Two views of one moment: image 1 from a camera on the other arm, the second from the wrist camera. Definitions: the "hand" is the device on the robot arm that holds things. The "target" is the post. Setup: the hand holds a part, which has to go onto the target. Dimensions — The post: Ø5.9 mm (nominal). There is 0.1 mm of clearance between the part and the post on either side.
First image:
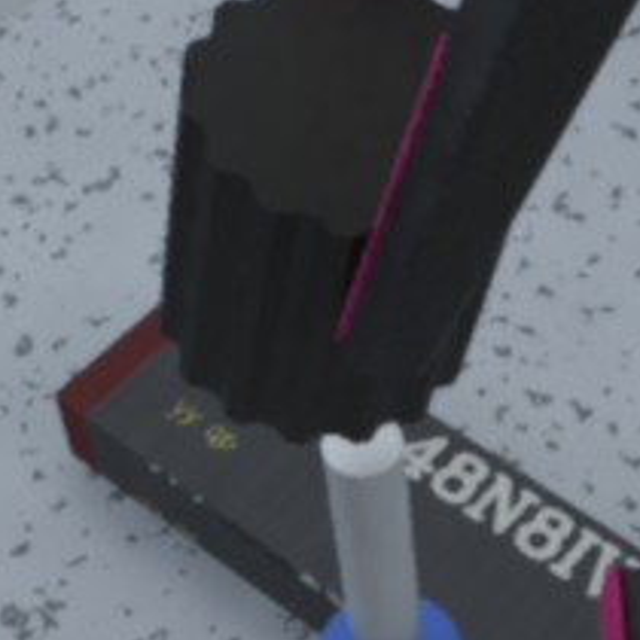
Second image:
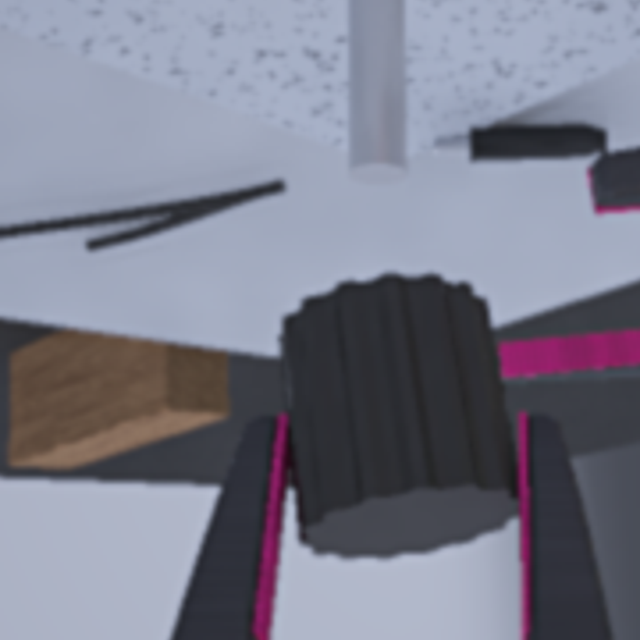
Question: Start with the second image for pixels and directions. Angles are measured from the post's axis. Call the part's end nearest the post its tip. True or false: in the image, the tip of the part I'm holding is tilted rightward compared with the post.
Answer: False

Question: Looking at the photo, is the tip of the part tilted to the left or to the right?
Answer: To the left.

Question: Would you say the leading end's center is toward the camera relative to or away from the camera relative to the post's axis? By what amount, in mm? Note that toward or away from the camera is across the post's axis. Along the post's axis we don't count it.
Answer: away, 2.1 mm

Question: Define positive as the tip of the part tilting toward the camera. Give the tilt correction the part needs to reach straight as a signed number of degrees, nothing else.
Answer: 13

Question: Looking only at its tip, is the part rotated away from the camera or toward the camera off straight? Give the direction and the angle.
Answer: Away from the camera, 13°

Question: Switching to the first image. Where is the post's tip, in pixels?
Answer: (362, 444)

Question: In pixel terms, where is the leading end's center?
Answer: (314, 314)

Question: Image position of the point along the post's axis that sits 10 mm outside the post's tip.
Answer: (351, 353)

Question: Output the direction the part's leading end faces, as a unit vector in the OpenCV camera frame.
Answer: [-0.16, 0.54, 0.82]

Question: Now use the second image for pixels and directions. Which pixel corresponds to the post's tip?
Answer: (378, 174)

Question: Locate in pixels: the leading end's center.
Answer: (385, 323)

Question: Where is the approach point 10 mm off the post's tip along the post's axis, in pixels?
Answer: (379, 271)

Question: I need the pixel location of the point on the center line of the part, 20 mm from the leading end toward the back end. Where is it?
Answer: (412, 518)

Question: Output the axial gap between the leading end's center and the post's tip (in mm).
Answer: 14.8 mm

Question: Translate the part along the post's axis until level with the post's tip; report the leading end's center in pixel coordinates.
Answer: (383, 181)

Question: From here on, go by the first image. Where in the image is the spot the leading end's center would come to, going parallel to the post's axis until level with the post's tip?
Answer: (334, 452)

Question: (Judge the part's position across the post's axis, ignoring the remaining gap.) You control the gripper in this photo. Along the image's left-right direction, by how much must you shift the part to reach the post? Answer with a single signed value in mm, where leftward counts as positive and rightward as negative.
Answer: -2.1 mm

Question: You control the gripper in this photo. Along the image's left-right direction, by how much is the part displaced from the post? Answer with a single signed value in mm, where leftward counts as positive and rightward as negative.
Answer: +2.1 mm
